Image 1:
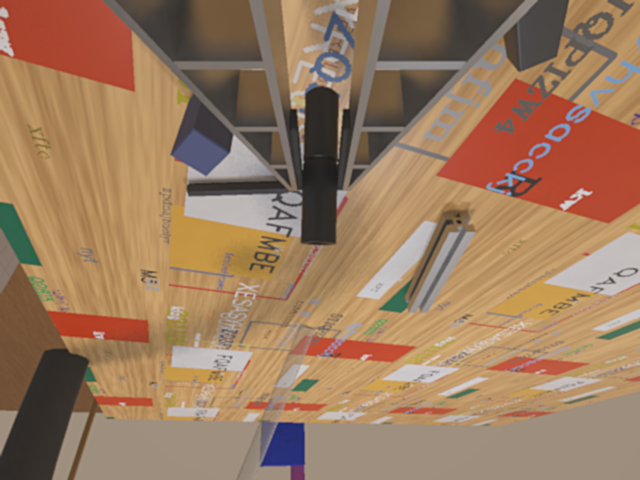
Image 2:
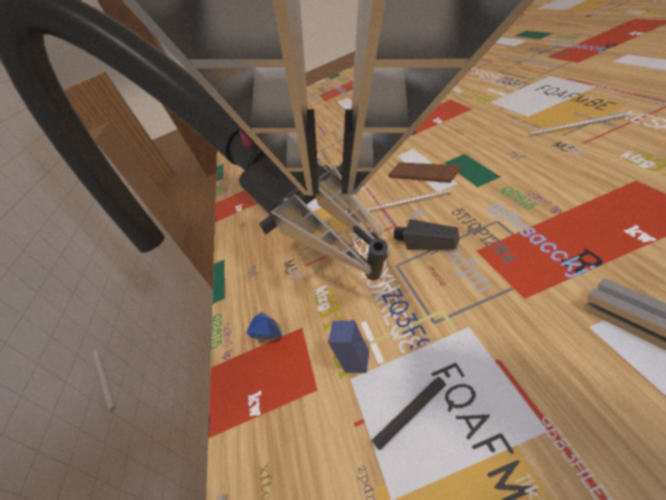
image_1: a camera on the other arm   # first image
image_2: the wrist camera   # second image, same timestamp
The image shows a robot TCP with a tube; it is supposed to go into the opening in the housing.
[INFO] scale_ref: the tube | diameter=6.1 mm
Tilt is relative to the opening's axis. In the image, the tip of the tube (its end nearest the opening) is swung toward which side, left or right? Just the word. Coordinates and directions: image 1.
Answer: right
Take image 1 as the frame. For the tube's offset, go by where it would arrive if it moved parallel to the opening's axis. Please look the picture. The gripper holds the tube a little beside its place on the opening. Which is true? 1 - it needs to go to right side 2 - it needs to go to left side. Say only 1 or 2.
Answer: 1
